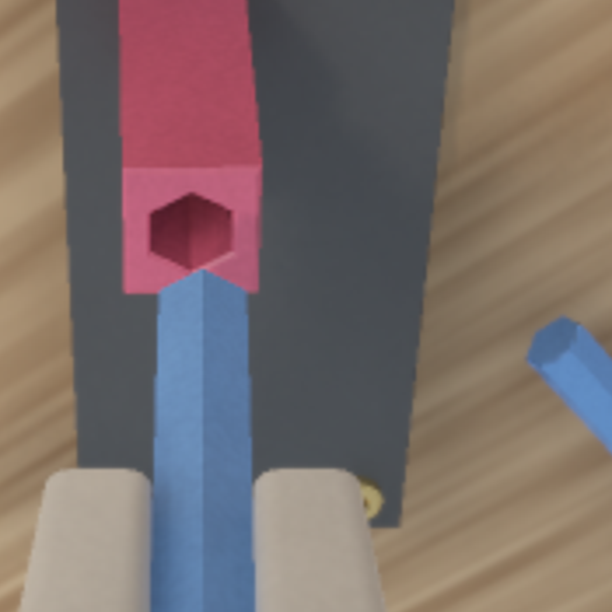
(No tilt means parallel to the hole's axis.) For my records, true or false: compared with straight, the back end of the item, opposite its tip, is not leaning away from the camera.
True
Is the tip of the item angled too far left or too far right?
Too far right
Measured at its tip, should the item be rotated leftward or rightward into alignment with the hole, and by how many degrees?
Leftward, 2°
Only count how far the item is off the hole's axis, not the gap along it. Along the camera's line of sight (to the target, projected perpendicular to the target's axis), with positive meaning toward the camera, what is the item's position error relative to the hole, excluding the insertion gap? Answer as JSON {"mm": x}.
{"mm": 4.9}
